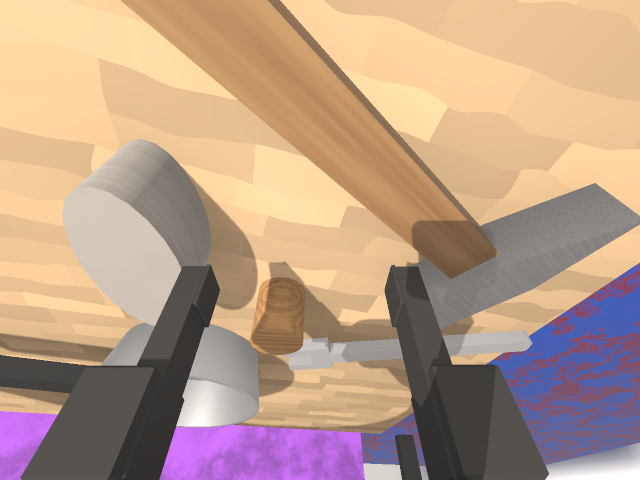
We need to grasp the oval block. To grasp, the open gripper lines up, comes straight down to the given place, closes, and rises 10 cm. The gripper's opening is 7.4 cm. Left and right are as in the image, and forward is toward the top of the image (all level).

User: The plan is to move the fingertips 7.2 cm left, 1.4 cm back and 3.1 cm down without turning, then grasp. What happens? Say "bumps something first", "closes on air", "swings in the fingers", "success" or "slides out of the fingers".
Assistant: success
